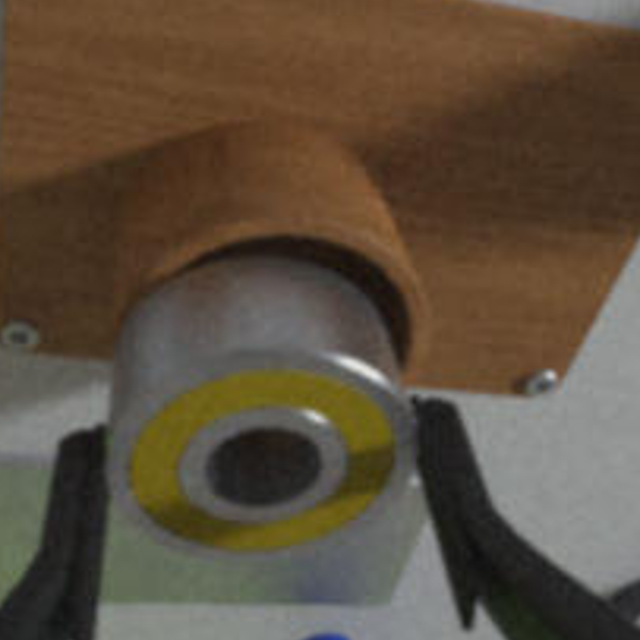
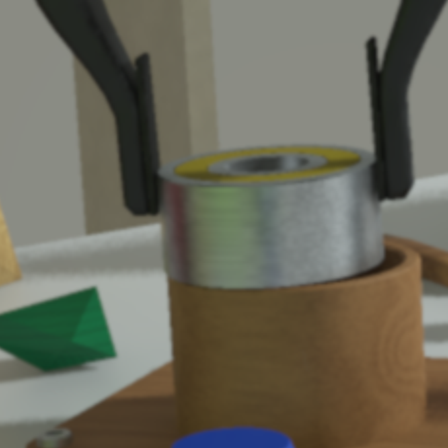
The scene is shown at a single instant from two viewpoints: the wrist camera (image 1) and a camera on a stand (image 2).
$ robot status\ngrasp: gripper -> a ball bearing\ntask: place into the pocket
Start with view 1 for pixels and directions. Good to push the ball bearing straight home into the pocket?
No. Move the ball bearing 3.3 mm to the right and 1.8 mm nearer to the camera. Then slide it straight in.
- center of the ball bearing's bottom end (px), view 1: (252, 369)
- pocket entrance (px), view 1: (273, 354)
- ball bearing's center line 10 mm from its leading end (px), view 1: (258, 421)
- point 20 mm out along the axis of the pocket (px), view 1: (291, 463)
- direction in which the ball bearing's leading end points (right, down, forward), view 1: [-0.09, -0.56, 0.82]
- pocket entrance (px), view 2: (293, 261)
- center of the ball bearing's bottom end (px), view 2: (274, 262)
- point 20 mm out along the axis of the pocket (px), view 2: (287, 152)
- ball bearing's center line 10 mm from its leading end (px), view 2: (270, 207)
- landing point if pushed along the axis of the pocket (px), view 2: (274, 264)
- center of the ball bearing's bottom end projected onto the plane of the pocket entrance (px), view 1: (251, 366)

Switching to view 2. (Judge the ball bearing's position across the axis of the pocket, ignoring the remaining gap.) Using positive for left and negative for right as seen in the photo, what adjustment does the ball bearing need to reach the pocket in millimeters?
-3.5 mm
